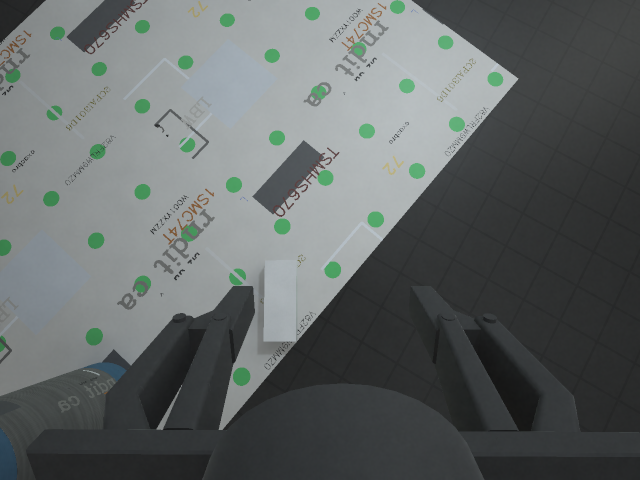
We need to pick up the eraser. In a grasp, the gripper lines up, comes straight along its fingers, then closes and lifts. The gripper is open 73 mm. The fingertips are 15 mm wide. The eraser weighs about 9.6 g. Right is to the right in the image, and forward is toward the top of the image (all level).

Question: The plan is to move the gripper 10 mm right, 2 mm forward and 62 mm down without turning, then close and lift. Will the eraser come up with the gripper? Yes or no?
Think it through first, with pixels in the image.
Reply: Open fingertips: (288, 292) and (399, 292)
Their height above the table: 7 mm
Way in: a finger hits the eraser at (286, 308).
Answer: No
